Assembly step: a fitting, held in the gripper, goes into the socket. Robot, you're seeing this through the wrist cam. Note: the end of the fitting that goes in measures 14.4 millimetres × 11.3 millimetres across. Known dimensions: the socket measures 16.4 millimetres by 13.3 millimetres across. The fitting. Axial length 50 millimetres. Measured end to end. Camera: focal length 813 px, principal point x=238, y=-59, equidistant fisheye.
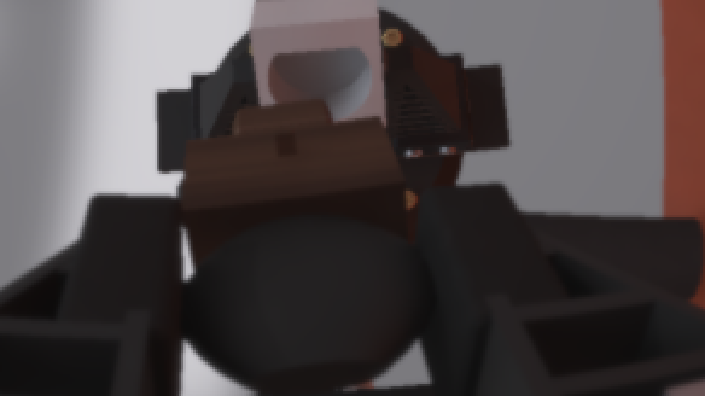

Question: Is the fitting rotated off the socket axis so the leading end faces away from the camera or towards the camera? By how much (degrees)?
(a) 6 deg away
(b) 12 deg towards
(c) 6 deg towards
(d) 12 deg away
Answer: a
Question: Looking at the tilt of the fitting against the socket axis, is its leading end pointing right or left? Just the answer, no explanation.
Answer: Left
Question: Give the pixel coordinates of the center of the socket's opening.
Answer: x=319, y=79
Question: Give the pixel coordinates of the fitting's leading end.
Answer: x=282, y=127
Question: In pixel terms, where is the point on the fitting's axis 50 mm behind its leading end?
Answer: x=317, y=378
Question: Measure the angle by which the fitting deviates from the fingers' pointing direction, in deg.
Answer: 0 deg
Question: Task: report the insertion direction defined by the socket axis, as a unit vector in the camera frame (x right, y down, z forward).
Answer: [0.10, -0.34, 0.93]
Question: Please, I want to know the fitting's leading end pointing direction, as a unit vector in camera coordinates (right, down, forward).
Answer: [-0.01, -0.25, 0.97]
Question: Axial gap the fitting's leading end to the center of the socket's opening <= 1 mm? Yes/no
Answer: No
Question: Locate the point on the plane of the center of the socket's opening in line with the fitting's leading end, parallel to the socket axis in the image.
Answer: x=286, y=82
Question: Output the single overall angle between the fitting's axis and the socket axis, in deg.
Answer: 8 deg
